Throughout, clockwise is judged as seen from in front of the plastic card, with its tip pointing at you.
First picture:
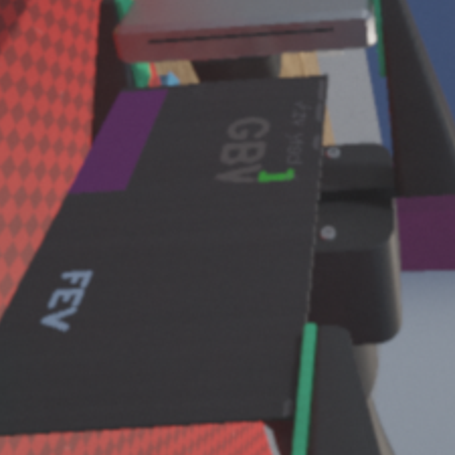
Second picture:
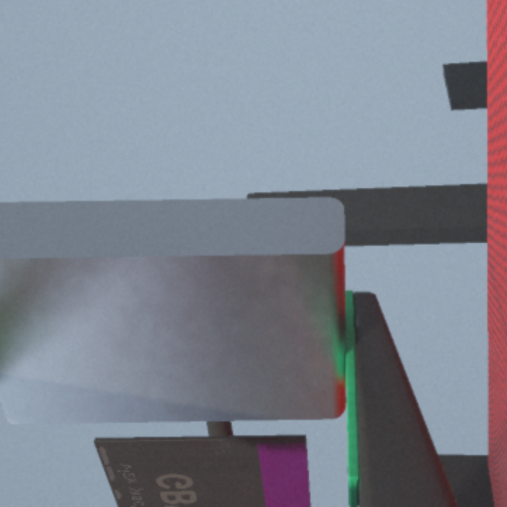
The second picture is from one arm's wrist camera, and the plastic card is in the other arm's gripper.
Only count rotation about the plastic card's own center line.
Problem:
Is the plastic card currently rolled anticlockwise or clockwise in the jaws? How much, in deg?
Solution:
clockwise, 5°

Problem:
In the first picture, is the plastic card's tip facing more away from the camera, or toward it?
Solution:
away
